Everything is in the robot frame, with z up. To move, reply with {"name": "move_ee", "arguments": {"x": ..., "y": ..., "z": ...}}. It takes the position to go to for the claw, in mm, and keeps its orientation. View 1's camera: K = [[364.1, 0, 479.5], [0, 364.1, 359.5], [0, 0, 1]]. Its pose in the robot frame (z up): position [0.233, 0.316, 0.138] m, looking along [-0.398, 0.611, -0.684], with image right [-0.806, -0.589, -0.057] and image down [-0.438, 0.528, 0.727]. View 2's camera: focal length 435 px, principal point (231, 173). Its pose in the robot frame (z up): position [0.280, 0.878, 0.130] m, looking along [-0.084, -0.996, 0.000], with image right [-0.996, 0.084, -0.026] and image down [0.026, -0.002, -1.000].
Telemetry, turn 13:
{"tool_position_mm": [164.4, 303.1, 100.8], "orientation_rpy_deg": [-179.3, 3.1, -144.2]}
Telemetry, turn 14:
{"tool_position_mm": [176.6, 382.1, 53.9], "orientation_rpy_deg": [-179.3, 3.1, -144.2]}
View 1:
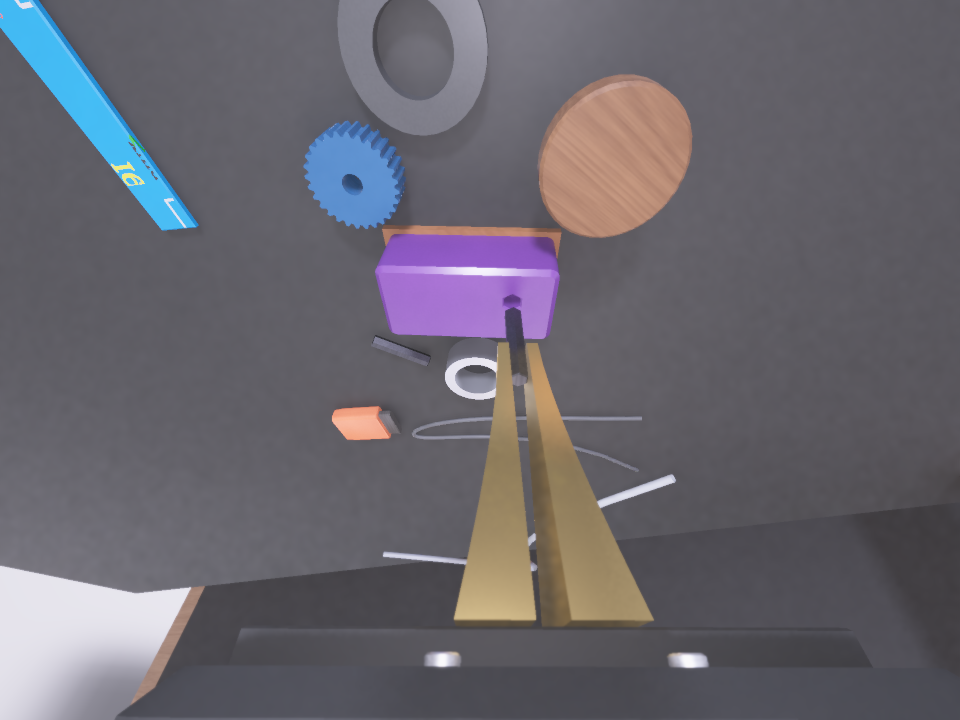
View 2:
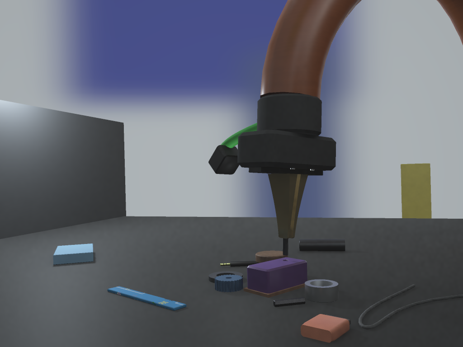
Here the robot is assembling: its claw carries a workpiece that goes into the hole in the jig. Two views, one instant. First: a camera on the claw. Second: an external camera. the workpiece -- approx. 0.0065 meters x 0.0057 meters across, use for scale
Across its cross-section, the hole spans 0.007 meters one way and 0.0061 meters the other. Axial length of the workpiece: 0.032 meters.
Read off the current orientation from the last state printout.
[-179.3, 3.1, -144.2]

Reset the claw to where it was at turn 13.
{"name": "move_ee", "arguments": {"x": 164.4, "y": 303.1, "z": 100.8}}

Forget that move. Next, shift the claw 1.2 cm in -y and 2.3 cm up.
{"name": "move_ee", "arguments": {"x": 176.6, "y": 370.1, "z": 76.9}}
